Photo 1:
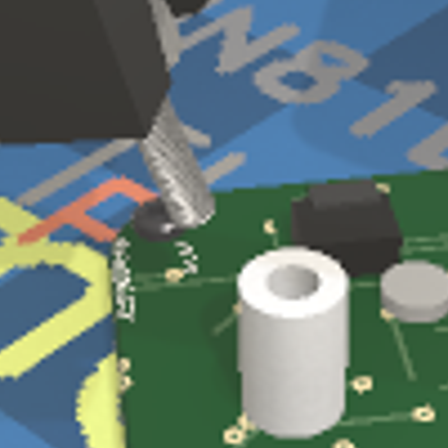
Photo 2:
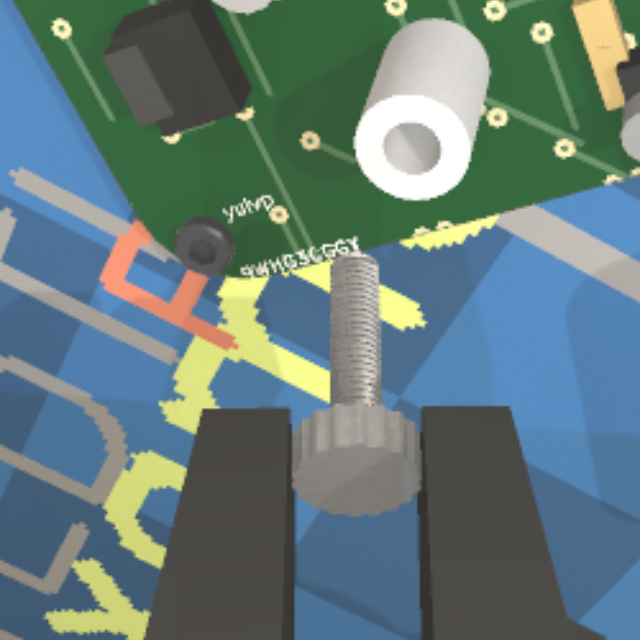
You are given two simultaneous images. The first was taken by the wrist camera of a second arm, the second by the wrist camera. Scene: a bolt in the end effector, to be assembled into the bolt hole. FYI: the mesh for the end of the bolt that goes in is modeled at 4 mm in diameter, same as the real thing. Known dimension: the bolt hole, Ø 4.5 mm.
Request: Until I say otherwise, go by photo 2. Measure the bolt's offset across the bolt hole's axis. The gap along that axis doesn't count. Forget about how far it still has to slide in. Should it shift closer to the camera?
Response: Yes
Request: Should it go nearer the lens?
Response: Yes
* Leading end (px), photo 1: [194, 212]
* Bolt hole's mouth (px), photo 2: [412, 148]
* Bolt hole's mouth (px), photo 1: [292, 282]
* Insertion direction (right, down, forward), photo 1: [0.01, 0.88, 0.47]
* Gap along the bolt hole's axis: 2.4 mm
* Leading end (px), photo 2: [354, 267]
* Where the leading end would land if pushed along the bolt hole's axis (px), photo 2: [360, 250]
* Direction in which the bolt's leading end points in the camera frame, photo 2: [0.00, -0.84, 0.54]
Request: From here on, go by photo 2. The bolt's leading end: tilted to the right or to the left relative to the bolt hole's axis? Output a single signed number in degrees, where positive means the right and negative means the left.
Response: -14
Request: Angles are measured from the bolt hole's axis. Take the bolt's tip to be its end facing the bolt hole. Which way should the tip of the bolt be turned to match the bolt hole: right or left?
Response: Right
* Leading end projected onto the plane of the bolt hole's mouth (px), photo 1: [195, 235]
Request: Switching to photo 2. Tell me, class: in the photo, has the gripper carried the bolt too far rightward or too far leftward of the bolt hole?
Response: It has carried it too far leftward.
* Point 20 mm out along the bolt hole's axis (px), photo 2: [366, 300]
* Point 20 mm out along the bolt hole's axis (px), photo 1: [291, 73]
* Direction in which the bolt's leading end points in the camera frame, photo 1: [0.29, 0.79, 0.55]
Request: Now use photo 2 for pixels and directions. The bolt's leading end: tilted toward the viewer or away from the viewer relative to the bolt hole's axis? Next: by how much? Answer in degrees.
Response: Toward, 12°
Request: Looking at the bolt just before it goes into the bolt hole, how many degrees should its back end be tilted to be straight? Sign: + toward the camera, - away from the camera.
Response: +12°
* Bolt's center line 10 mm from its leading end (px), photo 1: [154, 125]
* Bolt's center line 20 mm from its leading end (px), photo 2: [356, 476]
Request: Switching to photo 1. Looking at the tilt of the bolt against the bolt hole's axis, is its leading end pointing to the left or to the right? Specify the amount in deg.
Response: Right, 17°
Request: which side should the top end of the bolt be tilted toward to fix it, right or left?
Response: right
